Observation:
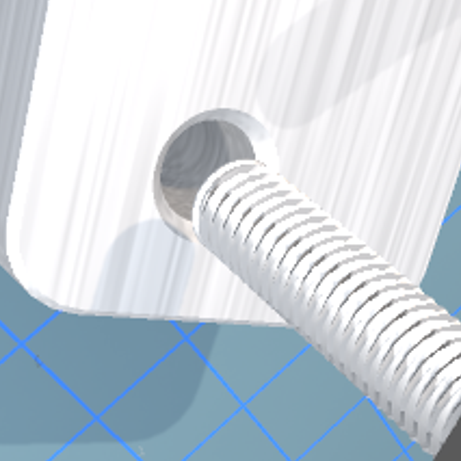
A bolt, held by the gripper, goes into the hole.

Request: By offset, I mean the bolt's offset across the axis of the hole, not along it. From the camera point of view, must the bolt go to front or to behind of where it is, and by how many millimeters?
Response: To behind, 5 mm
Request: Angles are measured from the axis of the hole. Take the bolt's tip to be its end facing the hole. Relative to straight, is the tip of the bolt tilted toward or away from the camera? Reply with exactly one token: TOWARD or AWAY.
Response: TOWARD
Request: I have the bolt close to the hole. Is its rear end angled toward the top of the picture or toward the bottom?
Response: Bottom
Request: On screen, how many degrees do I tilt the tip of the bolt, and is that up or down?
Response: 4°, down
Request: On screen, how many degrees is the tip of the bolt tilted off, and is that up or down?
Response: 4°, up
